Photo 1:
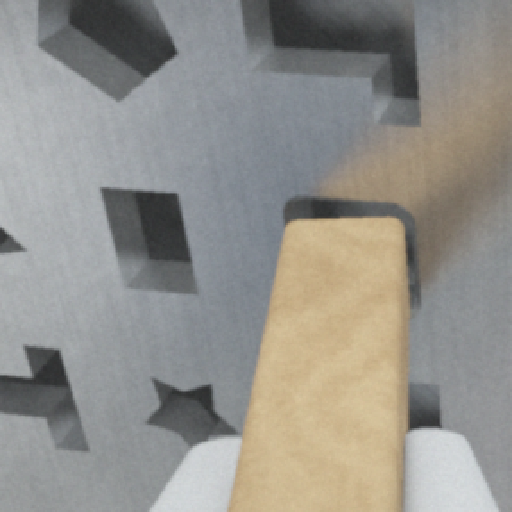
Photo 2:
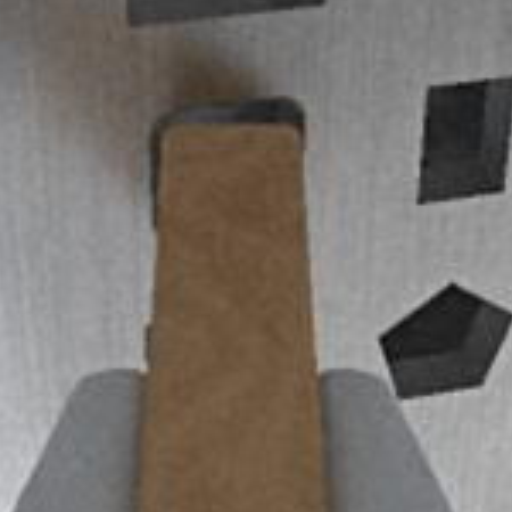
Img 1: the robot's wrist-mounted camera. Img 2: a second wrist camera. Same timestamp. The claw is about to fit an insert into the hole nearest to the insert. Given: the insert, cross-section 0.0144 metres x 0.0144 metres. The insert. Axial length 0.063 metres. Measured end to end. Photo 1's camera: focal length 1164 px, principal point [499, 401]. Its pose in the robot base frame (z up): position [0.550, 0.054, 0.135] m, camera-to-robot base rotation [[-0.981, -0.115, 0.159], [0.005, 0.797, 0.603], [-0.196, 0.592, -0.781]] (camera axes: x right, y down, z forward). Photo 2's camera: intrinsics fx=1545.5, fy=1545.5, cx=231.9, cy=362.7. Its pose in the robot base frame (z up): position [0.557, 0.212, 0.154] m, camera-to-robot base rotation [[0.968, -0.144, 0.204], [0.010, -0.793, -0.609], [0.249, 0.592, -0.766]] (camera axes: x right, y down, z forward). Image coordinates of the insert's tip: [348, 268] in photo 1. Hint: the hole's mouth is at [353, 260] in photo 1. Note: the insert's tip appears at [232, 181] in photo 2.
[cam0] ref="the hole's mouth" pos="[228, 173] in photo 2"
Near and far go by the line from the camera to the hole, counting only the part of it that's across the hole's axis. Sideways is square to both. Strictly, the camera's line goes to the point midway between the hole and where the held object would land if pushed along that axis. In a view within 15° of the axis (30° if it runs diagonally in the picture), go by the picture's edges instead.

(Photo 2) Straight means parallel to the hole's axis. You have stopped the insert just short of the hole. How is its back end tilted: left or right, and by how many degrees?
Left, 14°
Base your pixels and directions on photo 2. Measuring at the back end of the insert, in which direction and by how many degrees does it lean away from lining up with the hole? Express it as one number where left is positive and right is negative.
+14°
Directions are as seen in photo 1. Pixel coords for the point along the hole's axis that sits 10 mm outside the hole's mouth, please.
[328, 302]
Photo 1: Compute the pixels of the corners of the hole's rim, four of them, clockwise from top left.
[287, 200], [408, 210], [416, 317], [302, 306]
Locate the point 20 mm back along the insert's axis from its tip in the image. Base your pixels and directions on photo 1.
[339, 358]
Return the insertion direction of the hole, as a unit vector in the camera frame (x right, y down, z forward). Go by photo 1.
[0.20, -0.59, 0.78]
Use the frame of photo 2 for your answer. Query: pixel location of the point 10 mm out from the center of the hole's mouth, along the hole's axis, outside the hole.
[252, 222]
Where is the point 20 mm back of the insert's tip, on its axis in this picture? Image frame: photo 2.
[232, 292]
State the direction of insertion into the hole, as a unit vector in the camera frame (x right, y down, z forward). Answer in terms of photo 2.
[-0.25, -0.59, 0.77]
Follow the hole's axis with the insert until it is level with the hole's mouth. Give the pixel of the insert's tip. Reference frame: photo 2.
[228, 172]
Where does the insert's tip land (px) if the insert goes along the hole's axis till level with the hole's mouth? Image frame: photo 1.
[353, 261]
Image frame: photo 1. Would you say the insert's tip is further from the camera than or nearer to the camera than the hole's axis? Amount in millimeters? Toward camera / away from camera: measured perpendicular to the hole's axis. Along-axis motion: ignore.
0.1 mm further
